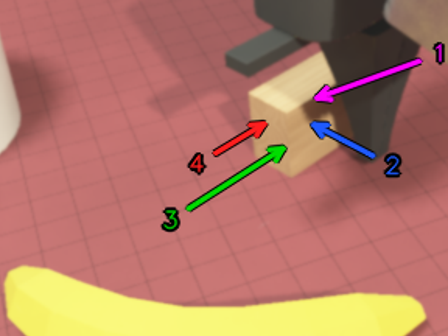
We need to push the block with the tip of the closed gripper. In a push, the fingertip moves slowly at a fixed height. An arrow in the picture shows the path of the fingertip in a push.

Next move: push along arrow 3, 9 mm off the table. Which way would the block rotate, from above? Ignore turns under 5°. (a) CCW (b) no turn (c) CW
b
